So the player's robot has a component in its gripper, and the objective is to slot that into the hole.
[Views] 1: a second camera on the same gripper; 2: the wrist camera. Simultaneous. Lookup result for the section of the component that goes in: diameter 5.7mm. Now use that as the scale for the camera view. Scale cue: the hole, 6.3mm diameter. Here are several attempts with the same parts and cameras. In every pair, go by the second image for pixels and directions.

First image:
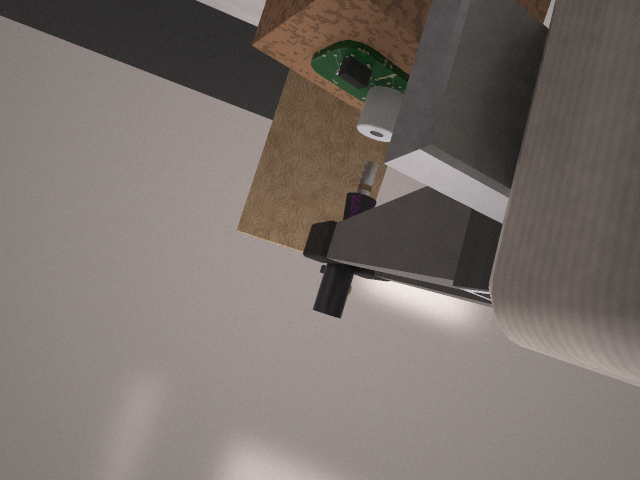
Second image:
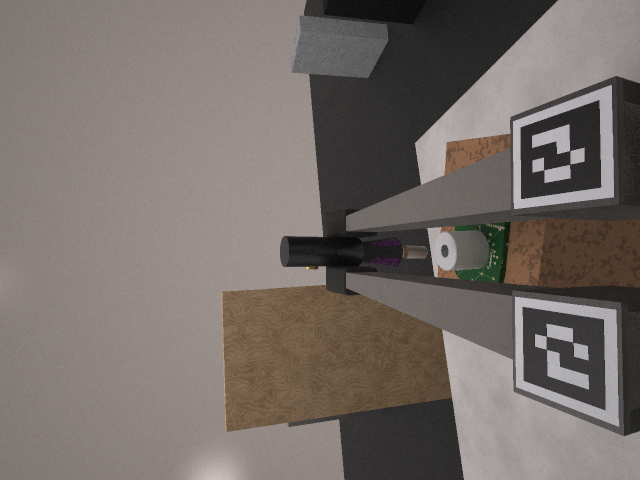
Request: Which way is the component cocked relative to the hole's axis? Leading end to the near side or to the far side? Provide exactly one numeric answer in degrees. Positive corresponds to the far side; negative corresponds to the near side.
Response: 9.9

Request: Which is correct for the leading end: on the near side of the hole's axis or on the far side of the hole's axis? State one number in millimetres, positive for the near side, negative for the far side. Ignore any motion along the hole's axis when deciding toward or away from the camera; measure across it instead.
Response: 5.7

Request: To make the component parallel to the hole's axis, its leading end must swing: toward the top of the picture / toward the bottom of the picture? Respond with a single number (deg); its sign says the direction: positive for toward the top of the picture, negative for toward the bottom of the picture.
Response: 2.5
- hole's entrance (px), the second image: (444, 251)
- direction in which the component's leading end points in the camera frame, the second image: [0.92, 0.02, 0.39]
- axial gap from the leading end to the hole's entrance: 14.0 mm

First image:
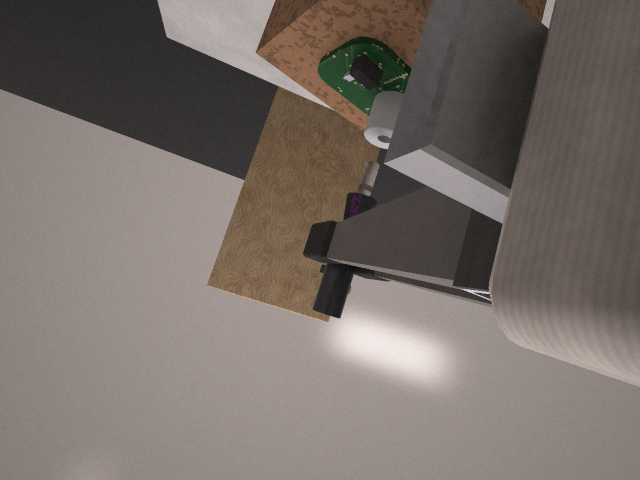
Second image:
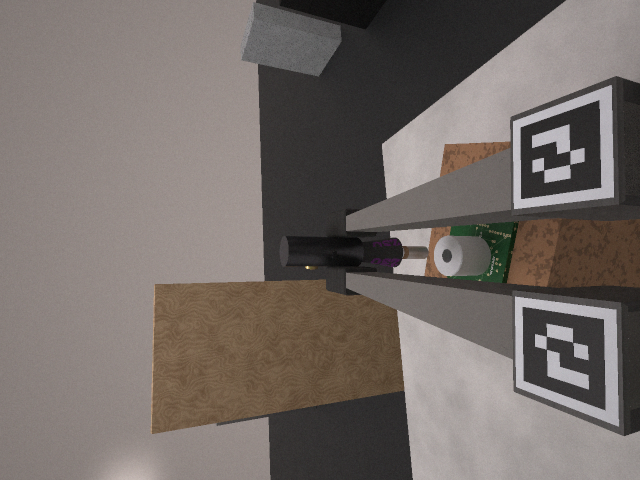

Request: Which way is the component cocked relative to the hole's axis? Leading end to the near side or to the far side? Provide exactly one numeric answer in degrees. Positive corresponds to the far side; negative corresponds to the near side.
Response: -0.7

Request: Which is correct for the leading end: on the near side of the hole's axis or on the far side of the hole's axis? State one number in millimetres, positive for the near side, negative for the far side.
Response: -1.0

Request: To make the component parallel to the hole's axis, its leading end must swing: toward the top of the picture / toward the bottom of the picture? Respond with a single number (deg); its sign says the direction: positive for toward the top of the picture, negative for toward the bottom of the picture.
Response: 0.2

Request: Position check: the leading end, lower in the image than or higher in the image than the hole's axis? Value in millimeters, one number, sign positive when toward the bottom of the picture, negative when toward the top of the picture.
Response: -1.5
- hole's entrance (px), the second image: (446, 255)
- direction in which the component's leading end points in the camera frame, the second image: [0.93, 0.02, 0.38]
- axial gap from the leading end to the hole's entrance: 11.8 mm
